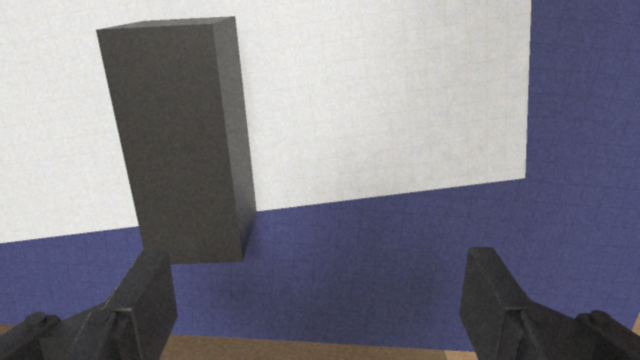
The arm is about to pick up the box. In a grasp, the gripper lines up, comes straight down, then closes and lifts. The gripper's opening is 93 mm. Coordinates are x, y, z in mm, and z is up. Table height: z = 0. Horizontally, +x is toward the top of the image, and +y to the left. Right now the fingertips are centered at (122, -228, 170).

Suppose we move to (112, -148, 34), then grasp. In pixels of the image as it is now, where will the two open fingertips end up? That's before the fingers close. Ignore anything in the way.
(106, 166) and (262, 165)

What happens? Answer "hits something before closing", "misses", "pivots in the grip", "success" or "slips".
success

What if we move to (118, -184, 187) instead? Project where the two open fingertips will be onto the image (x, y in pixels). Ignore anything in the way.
(6, 330) and (326, 328)

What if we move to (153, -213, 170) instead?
(108, 196) and (422, 195)

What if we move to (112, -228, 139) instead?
(199, 259) and (437, 258)

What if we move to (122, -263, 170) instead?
(282, 283) and (571, 282)

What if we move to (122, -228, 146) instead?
(192, 246) and (444, 245)

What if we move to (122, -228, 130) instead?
(202, 225) and (434, 225)

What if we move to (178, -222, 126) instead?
(172, 83) and (428, 83)

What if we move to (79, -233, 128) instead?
(223, 311) and (435, 311)
